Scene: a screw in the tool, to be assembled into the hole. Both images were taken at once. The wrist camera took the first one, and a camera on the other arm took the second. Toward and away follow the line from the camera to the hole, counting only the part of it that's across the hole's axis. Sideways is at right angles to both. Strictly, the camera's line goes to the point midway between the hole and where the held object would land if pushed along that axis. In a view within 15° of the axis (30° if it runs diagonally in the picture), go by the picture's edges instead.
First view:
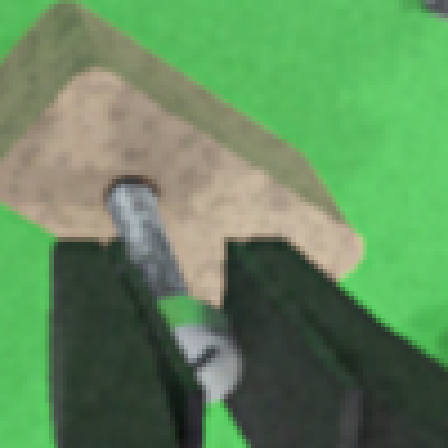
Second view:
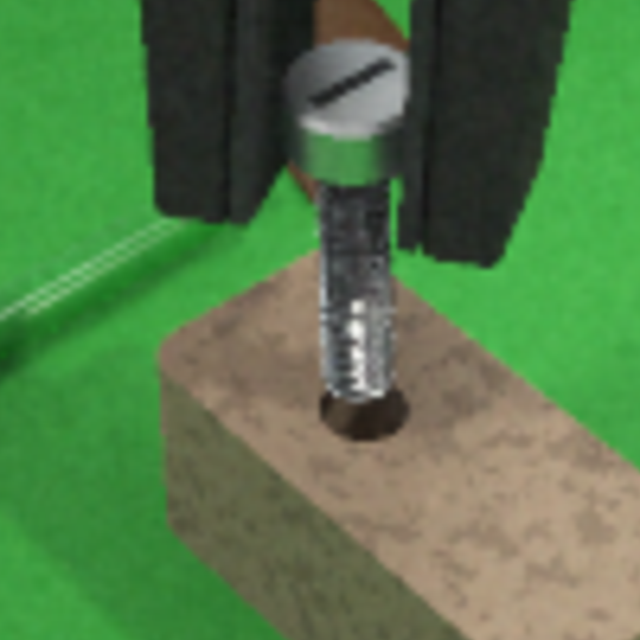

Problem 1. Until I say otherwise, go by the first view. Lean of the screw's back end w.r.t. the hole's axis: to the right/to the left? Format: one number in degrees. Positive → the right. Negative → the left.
-1
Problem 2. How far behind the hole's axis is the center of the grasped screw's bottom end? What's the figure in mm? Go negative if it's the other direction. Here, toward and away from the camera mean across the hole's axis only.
-1.4
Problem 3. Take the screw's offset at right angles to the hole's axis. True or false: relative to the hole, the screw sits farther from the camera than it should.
False
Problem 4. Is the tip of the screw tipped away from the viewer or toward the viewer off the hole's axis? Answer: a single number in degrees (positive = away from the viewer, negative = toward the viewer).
1
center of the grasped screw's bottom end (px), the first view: [130, 201]
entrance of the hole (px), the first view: [131, 198]
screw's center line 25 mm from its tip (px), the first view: [176, 331]
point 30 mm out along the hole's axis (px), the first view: [193, 355]
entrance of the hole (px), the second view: [363, 409]
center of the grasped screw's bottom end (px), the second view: [358, 377]
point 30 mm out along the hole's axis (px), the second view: [367, 135]
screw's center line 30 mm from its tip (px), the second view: [352, 97]
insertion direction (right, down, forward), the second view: [-0.05, 0.75, 0.66]
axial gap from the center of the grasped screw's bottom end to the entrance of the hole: 2.5 mm
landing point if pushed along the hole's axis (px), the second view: [357, 397]
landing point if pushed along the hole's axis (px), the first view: [125, 191]
